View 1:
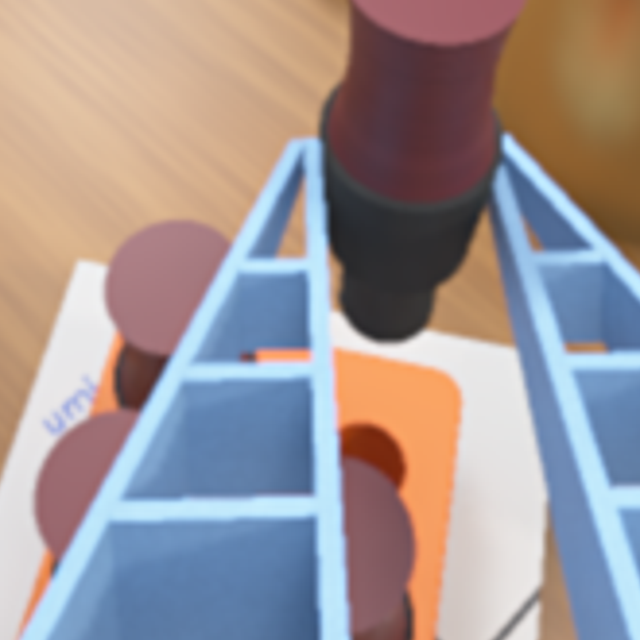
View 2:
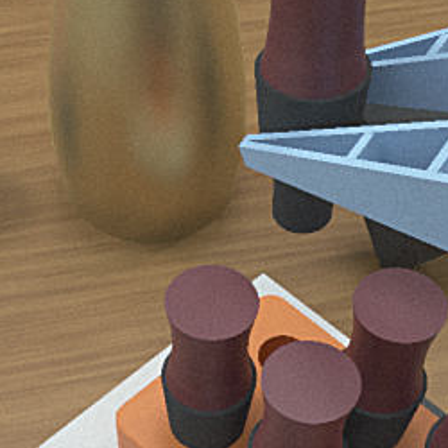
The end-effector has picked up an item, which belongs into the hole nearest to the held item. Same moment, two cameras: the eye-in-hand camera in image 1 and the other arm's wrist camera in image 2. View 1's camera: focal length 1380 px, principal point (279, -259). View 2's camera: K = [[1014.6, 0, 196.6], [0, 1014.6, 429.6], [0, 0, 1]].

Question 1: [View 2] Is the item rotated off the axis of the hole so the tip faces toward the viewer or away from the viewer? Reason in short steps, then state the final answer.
Tip at (301, 214)
30 mm back along its center line: (311, 89)
If it were straight, that would be at (318, 98)
The difference has a component of 9.1 px away from the viewer
At about 3.67 px/mm, that's 9.1 / 3.67 = 2.5 mm
Its top leans asin(2.5 / 30) = 5° that way, so its tip points toward the viewer
So: Toward

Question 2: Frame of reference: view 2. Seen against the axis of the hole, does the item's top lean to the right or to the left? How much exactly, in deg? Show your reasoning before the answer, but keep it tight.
Tip at (301, 214)
30 mm back along its center line: (311, 89)
If it were straight, that would be at (318, 98)
The difference has a component of 8.2 px to the left
At about 5.47 px/mm, that's 8.2 / 5.47 = 1.5 mm
Its top leans asin(1.5 / 30) = 3° that way, so its tip points to the right
So: Left, 3 degrees

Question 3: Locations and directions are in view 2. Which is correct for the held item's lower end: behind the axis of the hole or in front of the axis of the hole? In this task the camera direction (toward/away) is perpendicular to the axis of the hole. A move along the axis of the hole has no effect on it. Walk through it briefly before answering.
View 2: tip at (301, 214), hole at (283, 356)
View 1: tip at (385, 302), hole at (363, 465)
Let g be the gap along the axis, d the offset away from view 2's camera, and s the offset to the right in view 2
s ≈ -0.5 mm
In view 2 it looks 29.6 mm out along the axis: 0.59 g + 0.81 d = 29.6
In view 1 it looks 1.6 mm across the axis (right is positive): 0.86 d + 0.5 s = 1.6
Solving: g = 47.2 mm, d = 2.2 mm
So: Behind
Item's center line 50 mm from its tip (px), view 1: (425, 40)
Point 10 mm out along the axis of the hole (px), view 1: (365, 437)
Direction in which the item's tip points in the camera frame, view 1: [-0.04, 0.81, 0.59]
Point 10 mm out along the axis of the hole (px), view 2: (287, 331)
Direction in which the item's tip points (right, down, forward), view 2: [0.02, 0.60, 0.80]
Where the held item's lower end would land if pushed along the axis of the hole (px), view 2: (282, 349)
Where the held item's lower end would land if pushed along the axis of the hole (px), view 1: (374, 456)

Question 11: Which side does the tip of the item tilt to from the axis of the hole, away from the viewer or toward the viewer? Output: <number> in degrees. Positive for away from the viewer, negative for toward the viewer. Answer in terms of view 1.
-5

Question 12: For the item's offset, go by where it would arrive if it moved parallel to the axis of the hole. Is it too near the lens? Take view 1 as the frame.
No

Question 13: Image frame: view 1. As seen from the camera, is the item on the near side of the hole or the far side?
far

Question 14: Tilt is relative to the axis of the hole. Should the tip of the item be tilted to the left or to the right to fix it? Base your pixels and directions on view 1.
The tip should be tilted to the right.
